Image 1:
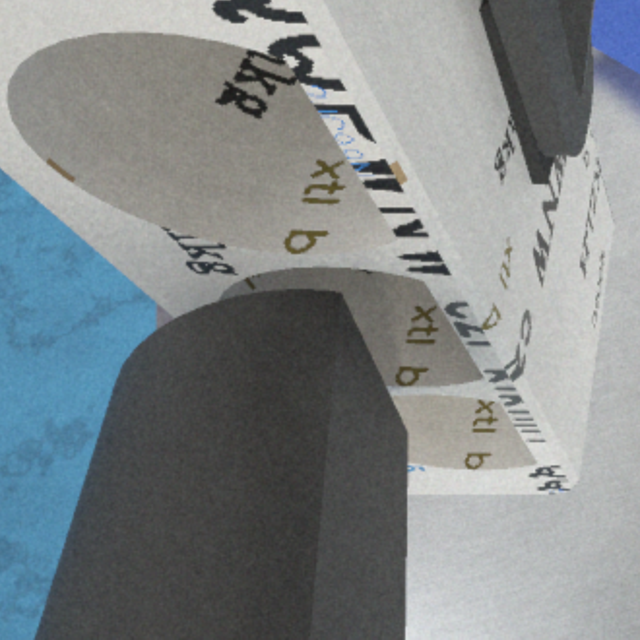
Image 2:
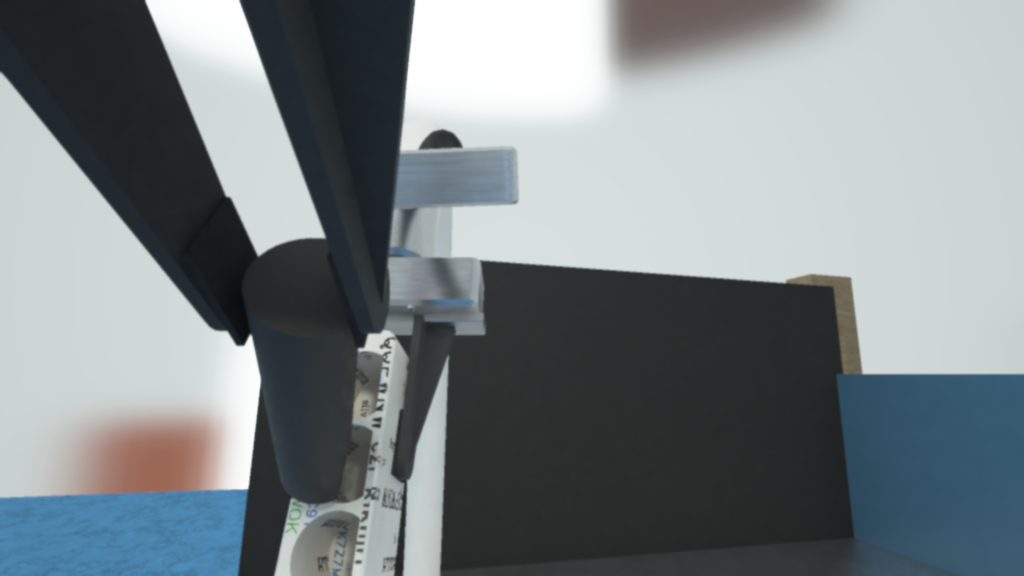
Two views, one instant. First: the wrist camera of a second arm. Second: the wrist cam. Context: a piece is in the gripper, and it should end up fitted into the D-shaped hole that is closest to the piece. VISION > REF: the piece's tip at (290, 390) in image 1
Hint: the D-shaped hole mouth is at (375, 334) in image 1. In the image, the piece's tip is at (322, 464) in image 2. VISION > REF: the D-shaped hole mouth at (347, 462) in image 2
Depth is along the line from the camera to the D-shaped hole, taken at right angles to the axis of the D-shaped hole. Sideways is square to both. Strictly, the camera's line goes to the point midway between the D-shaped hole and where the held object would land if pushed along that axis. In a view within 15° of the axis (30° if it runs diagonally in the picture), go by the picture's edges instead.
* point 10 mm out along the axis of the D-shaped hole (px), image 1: (348, 423)
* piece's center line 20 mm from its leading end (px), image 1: (266, 567)
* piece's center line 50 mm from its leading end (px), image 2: (320, 408)
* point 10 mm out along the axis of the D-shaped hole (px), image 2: (338, 458)
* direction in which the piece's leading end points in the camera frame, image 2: [-0.28, 0.65, 0.71]
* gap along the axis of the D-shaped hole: 5.9 mm
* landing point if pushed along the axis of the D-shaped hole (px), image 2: (327, 466)
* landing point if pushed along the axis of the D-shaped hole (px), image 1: (307, 340)
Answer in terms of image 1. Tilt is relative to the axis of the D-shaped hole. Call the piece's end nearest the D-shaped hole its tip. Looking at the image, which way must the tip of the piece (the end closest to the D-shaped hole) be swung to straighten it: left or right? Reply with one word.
right
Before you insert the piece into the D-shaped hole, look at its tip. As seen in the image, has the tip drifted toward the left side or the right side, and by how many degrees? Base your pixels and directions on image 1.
The left side, 10 degrees
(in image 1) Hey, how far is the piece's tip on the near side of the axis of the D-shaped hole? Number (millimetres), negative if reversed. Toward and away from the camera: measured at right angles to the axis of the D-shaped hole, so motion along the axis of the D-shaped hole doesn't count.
-5.0
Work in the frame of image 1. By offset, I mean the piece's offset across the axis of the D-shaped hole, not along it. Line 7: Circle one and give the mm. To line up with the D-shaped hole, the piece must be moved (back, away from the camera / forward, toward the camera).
Forward, toward the camera, 5.0 mm
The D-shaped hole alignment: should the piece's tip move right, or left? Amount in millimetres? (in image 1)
right, 6.6 mm
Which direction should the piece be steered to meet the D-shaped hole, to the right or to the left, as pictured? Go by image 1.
It should be steered to the right.
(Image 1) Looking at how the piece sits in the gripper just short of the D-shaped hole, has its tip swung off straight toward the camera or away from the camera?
Its tip has swung 20° away from the camera.
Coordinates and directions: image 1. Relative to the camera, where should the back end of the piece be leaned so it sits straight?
Away from the camera
